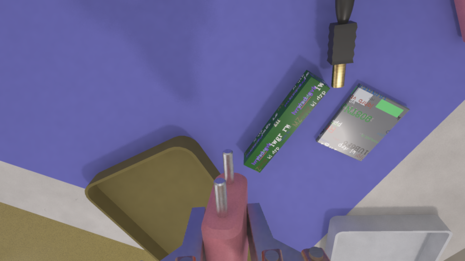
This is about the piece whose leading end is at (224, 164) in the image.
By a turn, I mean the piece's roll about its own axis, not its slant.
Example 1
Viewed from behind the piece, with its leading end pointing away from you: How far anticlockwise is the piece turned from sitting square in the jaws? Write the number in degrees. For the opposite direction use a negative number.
11
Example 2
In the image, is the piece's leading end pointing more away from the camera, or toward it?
toward
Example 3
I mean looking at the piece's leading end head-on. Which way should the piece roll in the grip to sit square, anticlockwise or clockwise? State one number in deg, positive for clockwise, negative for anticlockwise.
-11
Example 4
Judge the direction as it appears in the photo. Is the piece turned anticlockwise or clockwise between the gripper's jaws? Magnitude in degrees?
clockwise, 11 degrees
